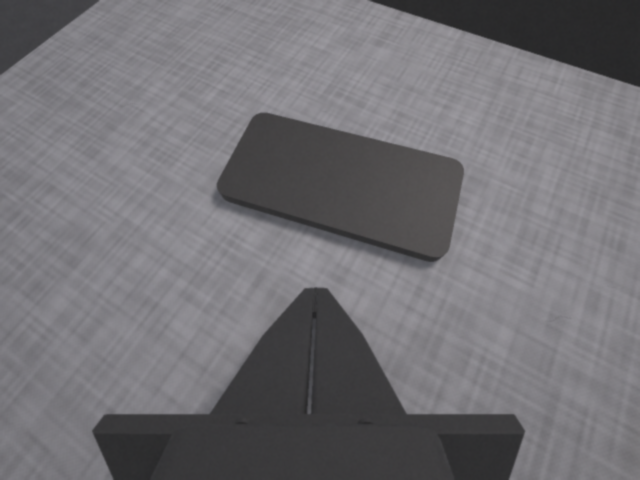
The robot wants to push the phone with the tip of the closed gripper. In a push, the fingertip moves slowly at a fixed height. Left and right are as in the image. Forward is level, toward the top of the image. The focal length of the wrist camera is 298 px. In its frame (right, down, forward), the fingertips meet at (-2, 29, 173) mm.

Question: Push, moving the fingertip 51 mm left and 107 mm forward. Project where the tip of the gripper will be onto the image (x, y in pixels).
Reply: (245, 144)

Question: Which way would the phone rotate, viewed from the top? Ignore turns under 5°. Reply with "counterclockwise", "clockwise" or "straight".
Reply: clockwise
